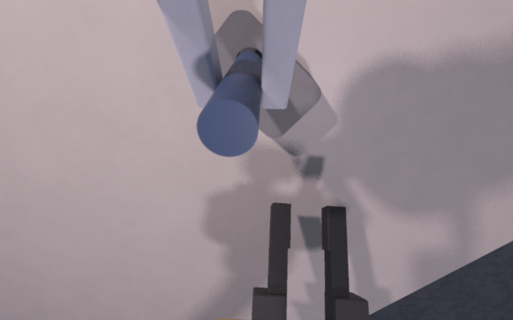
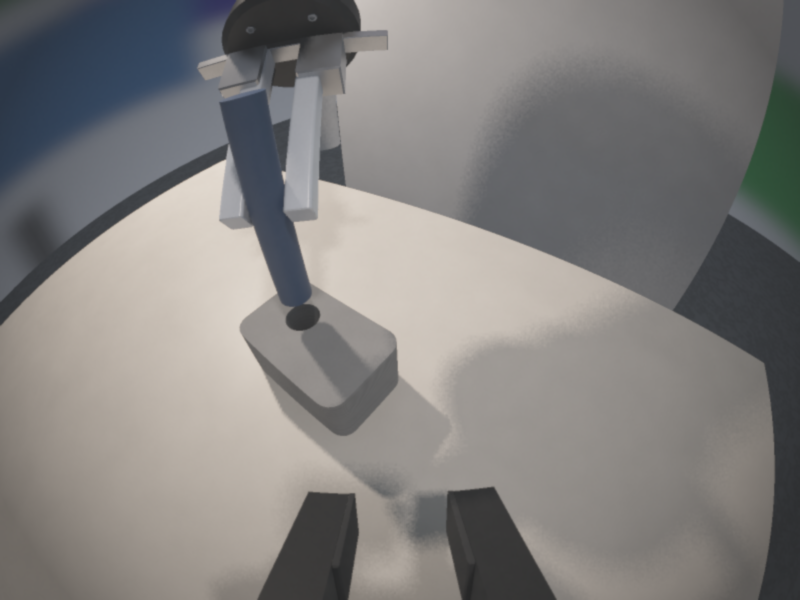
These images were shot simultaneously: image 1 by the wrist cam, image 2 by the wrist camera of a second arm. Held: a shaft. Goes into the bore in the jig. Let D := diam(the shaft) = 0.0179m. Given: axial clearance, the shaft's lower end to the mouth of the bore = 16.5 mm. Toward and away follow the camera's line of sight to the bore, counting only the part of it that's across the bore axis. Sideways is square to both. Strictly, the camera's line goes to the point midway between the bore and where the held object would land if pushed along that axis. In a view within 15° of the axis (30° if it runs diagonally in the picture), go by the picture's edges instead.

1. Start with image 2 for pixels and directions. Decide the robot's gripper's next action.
It's lined up and straight, so guide it straight in.

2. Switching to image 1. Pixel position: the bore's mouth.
(249, 63)

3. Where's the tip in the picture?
(248, 66)

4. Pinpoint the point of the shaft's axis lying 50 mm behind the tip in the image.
(242, 86)

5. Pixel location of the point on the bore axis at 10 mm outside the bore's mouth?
(249, 66)

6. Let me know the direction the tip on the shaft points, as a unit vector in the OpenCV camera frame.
[0.04, -0.51, 0.86]

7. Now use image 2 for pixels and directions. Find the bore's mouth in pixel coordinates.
(302, 316)

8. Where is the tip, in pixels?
(295, 294)

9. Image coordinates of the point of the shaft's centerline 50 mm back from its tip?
(270, 211)

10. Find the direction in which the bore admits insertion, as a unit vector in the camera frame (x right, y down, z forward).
[0.02, 0.70, 0.71]

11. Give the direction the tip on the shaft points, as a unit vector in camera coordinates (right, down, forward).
[0.03, 0.70, 0.71]

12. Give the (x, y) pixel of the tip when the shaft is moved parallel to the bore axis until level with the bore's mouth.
(302, 315)

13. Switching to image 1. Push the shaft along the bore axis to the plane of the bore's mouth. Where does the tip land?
(250, 61)

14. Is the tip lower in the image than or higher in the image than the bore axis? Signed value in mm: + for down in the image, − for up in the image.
-0.9

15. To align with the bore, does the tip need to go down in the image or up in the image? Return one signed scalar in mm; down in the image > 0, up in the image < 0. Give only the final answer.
0.9
